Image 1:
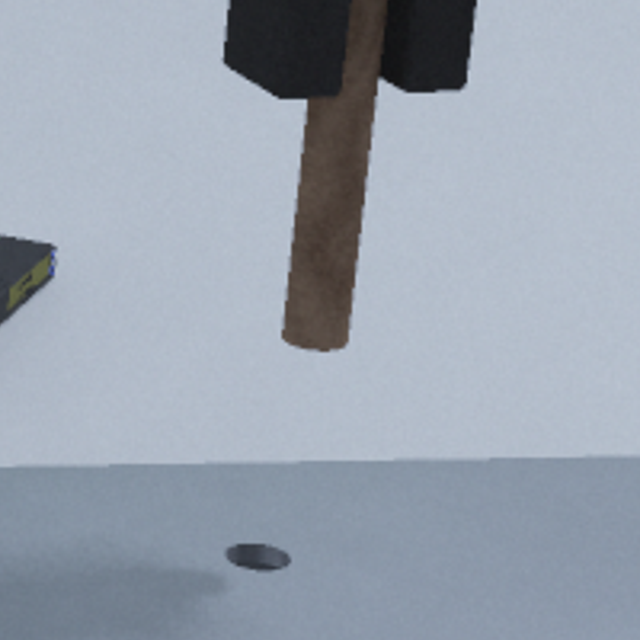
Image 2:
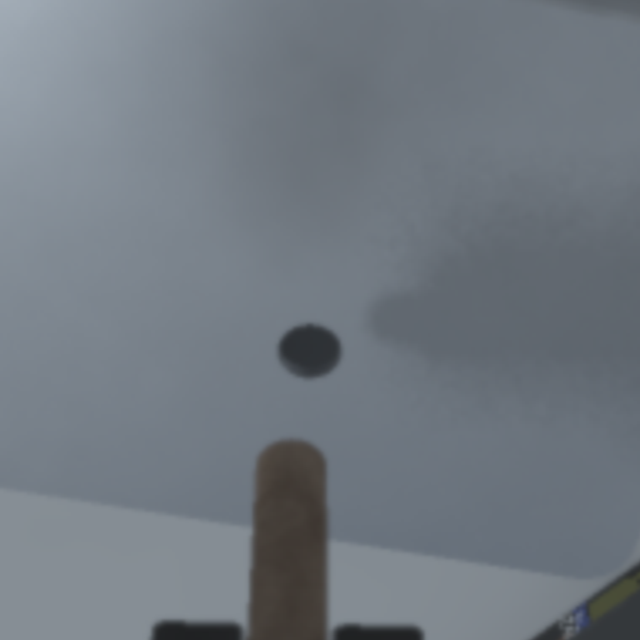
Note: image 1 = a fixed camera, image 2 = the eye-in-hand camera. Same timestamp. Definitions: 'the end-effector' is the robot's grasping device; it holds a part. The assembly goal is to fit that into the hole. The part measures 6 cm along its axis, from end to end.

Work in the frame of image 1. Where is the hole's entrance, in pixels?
[257, 557]

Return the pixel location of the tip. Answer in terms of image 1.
[314, 339]

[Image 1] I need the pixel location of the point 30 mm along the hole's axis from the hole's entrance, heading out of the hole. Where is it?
[282, 333]

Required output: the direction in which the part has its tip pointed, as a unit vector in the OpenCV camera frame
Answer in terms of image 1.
[-0.06, 0.94, 0.35]

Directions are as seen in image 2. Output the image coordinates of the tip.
[291, 467]

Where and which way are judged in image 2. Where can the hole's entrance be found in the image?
[309, 351]

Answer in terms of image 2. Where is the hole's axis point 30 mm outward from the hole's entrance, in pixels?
[308, 495]

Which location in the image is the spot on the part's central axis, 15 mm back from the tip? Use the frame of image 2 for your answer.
[289, 555]

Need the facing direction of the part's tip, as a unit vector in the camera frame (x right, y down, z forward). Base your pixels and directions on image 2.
[0.00, -0.59, 0.81]

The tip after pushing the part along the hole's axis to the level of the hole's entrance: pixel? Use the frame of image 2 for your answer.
[294, 321]

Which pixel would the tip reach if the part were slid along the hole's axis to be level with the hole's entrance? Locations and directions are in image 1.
[288, 569]

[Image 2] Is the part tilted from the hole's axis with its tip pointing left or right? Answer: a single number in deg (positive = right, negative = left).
0

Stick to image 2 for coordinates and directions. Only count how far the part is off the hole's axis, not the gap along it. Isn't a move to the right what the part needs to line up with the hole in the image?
Yes

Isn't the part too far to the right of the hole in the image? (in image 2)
No

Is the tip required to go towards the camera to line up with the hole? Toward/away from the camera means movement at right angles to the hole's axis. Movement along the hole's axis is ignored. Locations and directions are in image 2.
no

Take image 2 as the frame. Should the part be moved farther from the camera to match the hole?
Yes

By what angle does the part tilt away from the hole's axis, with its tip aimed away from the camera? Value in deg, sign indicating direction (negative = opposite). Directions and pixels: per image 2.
0

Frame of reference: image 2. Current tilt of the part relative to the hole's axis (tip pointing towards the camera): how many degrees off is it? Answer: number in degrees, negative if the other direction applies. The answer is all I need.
0
